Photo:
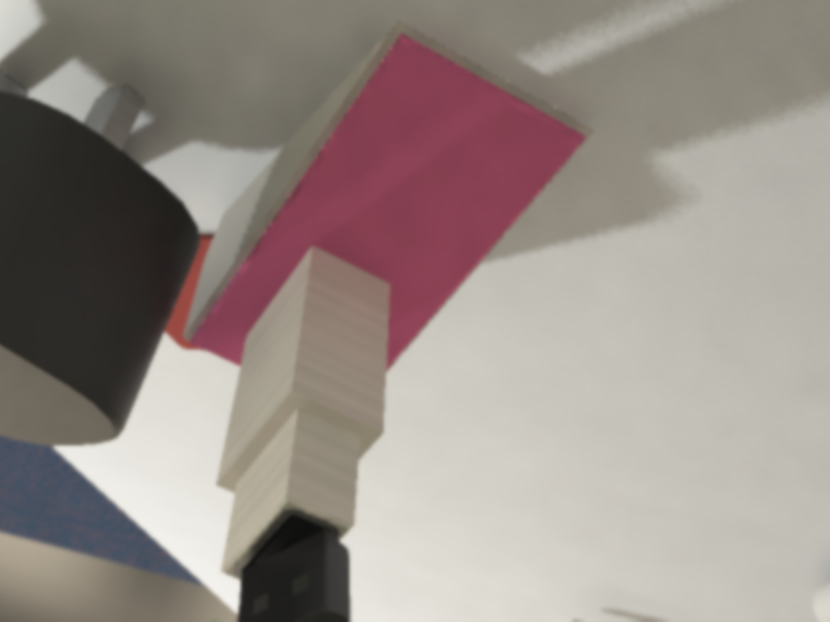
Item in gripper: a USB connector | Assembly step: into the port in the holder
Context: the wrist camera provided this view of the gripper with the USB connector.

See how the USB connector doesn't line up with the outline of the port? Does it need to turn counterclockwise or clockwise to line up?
counterclockwise

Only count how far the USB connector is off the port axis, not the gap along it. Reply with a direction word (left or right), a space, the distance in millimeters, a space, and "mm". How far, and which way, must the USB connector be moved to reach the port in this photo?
left 1 mm

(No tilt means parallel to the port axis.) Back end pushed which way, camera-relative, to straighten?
Away from the camera.

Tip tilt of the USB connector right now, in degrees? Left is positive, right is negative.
+4°
